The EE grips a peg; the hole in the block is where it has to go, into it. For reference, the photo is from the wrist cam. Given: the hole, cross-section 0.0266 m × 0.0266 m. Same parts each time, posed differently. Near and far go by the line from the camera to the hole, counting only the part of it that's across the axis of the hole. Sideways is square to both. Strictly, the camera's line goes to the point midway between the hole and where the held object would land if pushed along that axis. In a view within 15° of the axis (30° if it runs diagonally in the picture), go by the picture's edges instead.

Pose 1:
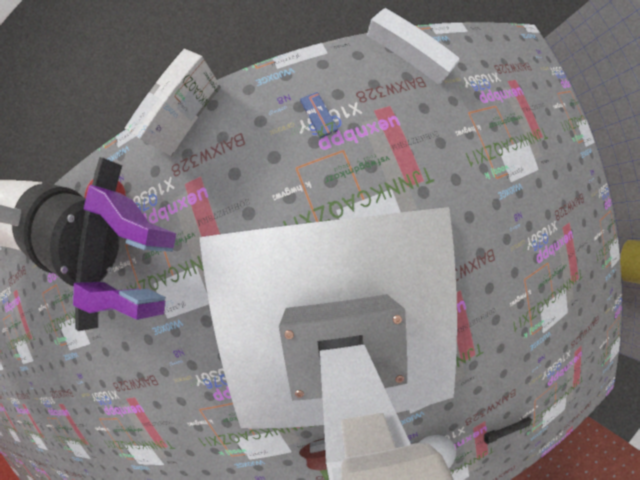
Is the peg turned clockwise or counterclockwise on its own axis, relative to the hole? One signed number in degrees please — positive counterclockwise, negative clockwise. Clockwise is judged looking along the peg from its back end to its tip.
0.0
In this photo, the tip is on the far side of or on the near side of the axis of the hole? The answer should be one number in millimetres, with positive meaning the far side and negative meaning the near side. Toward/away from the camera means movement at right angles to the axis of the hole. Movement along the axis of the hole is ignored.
0
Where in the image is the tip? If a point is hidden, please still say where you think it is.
(344, 366)
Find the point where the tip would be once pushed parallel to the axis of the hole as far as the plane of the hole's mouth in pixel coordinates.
(342, 358)
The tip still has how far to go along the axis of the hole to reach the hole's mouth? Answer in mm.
10 mm

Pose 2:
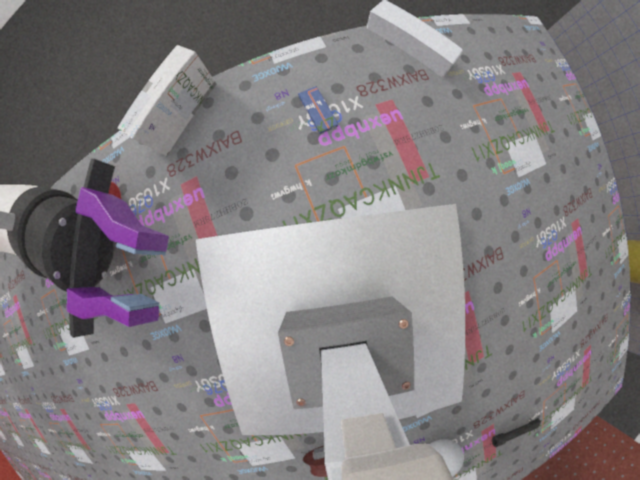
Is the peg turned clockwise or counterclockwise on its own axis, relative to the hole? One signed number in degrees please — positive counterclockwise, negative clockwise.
0.0
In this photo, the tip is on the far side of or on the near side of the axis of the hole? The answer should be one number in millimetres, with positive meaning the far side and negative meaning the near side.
0
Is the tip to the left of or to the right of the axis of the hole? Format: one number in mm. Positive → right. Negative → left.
0
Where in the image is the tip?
(345, 365)
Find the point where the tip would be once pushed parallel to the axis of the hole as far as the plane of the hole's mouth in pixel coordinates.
(345, 365)
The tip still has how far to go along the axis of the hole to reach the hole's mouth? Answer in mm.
0 mm

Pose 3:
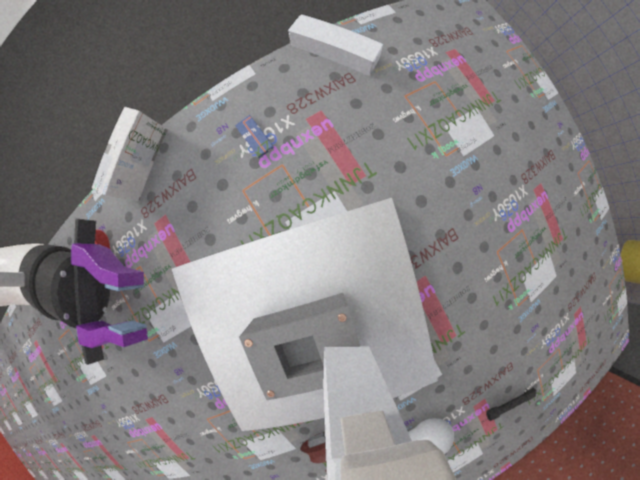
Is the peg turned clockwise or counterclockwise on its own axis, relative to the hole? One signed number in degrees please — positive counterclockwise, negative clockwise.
-18.4
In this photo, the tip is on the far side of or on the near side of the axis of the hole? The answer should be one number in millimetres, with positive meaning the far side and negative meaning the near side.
-8
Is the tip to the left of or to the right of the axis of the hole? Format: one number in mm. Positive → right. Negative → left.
28
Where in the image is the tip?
(345, 365)
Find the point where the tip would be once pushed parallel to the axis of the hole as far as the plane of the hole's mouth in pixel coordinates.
(342, 347)
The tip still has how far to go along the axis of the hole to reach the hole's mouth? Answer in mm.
24 mm

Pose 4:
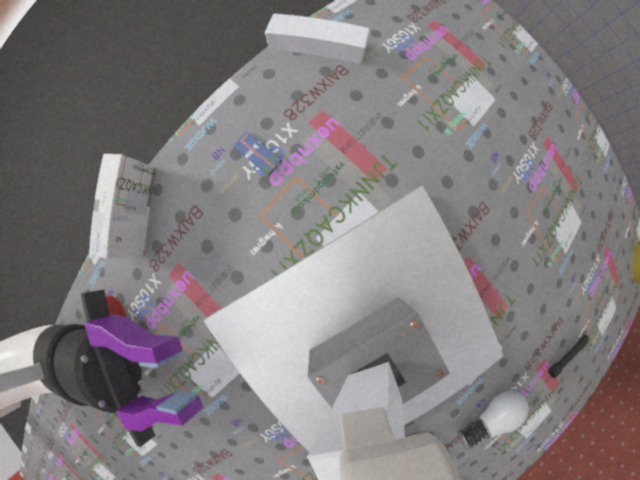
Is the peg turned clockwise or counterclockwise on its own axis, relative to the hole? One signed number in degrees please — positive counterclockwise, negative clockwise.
-9.9
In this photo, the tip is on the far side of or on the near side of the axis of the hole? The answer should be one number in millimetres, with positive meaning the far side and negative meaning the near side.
-1
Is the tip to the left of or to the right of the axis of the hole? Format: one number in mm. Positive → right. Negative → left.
-3
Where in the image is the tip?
(375, 386)
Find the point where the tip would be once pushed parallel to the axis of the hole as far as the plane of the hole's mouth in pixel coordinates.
(372, 379)
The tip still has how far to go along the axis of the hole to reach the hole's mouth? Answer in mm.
8 mm

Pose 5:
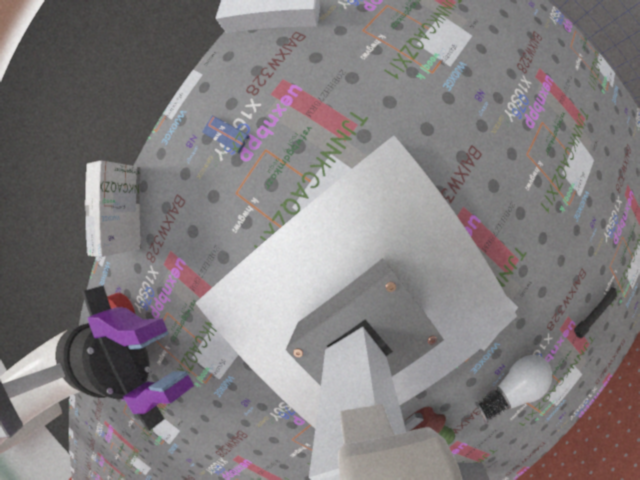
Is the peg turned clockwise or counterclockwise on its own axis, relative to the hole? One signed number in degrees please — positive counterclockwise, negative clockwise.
-3.1
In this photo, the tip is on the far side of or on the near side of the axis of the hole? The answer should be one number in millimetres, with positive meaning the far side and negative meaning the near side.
1
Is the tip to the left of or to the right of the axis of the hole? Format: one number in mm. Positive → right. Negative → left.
-2
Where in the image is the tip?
(356, 352)
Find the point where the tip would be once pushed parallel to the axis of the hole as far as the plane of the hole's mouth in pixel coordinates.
(356, 351)
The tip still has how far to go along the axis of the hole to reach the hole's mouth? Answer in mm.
2 mm

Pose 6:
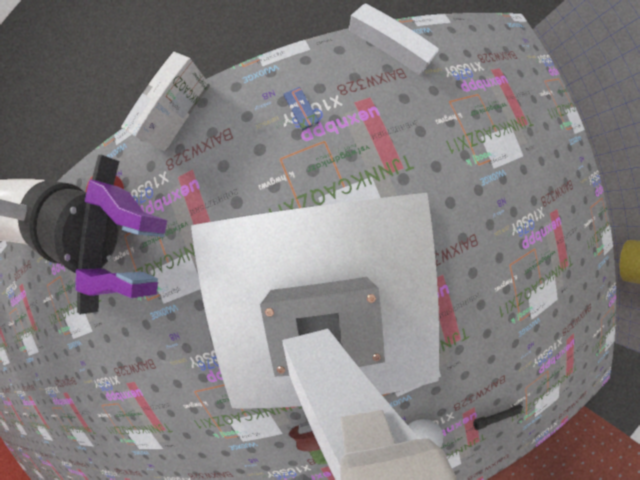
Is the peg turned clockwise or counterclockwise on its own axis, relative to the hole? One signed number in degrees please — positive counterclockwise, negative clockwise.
0.0
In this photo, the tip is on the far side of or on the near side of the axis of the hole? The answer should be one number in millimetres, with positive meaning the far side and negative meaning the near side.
-1
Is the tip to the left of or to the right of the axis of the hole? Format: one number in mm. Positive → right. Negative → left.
-7
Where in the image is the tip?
(307, 352)
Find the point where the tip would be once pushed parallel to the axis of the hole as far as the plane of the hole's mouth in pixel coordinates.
(309, 333)
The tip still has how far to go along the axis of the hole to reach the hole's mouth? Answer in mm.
28 mm

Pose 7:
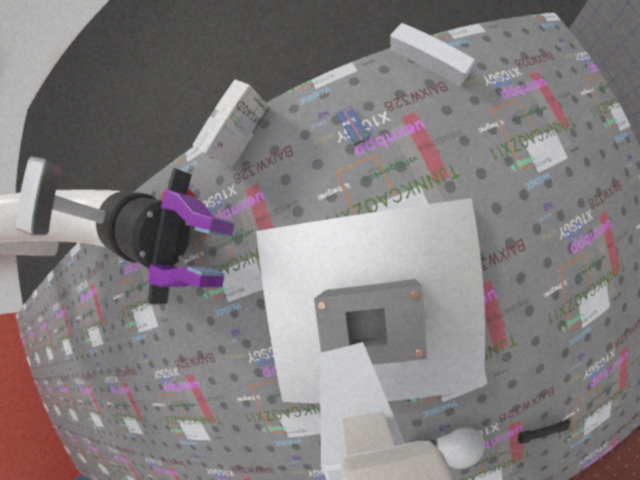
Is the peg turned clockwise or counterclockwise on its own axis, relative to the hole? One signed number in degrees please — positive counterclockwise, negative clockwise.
6.3
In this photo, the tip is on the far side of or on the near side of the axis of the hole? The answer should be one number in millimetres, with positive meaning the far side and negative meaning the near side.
13
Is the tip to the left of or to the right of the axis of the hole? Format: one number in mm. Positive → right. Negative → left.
-5
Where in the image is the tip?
(345, 365)
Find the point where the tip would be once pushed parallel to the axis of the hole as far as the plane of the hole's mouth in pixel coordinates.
(353, 342)
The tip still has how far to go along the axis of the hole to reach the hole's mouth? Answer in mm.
39 mm

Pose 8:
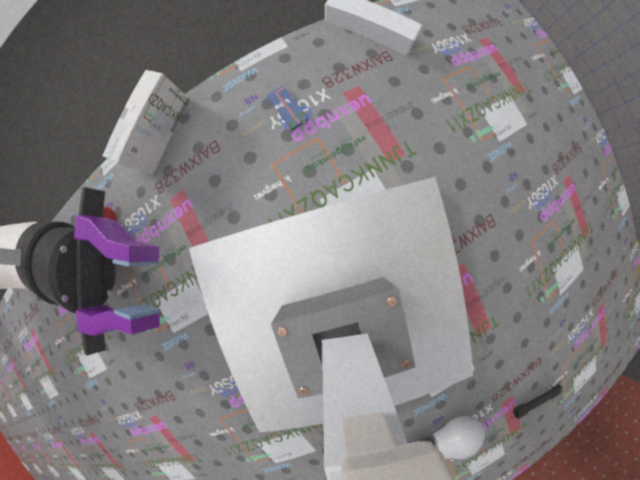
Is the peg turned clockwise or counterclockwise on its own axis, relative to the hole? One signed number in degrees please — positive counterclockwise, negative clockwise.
-8.2
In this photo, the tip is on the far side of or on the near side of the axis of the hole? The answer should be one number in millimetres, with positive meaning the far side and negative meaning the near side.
2
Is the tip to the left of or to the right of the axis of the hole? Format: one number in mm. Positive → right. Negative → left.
3
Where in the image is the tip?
(346, 354)
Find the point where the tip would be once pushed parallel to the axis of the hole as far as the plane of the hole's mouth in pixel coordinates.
(346, 350)
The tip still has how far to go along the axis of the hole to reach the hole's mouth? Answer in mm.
6 mm
